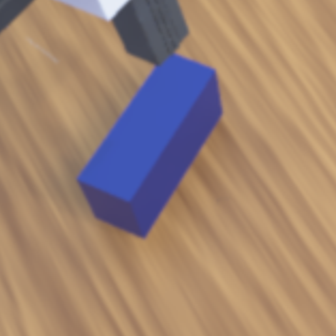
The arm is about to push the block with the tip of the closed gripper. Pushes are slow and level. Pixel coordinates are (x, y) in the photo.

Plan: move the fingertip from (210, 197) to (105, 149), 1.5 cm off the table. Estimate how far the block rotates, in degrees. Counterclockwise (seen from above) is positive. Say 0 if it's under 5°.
-55
